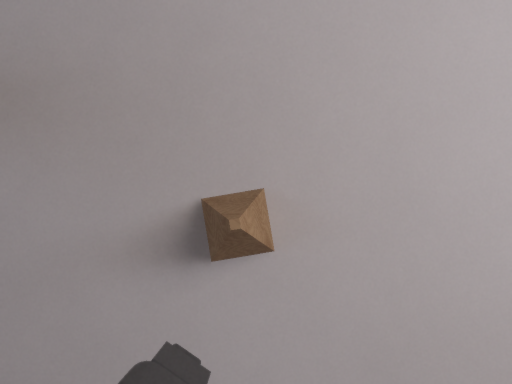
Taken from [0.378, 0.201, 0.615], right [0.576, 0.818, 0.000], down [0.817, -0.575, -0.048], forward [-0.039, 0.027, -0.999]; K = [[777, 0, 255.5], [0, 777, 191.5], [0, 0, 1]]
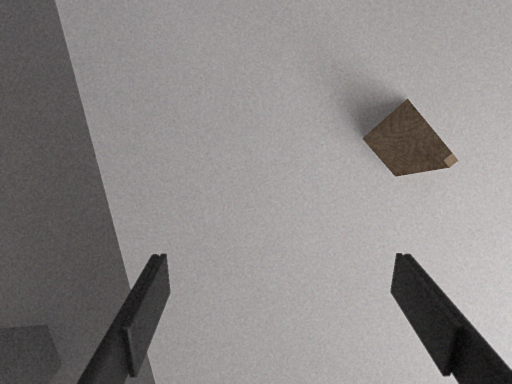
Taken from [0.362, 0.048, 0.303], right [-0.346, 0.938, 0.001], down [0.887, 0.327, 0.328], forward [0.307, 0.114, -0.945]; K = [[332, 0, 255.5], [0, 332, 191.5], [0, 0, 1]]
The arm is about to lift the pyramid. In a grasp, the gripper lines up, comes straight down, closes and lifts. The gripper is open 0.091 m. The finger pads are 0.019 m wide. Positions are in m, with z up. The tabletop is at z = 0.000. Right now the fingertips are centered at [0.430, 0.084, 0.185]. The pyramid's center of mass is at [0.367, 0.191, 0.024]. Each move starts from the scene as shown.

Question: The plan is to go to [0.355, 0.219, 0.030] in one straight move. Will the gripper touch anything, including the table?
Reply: Yes.

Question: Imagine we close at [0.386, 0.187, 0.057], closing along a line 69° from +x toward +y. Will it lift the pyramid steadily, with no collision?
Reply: No

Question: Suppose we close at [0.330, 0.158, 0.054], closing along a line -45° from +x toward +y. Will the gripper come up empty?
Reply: Yes

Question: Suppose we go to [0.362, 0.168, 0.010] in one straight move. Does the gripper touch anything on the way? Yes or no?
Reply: Yes

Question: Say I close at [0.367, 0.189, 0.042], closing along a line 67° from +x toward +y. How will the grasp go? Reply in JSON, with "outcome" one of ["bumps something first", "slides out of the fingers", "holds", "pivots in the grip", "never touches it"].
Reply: {"outcome": "holds"}

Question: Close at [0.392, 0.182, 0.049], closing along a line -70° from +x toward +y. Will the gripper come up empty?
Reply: Yes.

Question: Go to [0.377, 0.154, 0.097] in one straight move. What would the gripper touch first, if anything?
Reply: Nothing

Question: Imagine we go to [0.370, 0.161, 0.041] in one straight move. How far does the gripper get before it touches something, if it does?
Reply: About 0.125 m

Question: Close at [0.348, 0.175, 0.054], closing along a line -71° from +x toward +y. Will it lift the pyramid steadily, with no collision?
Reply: No

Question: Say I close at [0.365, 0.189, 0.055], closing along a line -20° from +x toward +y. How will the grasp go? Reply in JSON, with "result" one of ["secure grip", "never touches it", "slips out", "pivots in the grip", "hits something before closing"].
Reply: {"result": "secure grip"}

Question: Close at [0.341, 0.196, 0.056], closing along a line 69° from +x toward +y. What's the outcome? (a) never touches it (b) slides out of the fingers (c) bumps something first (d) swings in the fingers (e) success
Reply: a

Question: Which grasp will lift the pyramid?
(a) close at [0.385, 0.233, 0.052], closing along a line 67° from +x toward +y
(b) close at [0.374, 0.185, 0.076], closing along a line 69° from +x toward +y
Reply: (b)

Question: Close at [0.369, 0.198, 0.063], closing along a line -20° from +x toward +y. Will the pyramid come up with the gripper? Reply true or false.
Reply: true

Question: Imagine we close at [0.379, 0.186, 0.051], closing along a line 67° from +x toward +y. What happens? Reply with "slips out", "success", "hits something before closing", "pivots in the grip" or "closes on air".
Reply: success

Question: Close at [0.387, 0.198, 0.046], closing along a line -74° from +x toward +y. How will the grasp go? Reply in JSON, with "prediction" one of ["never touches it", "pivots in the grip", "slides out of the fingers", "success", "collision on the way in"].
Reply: {"prediction": "slides out of the fingers"}
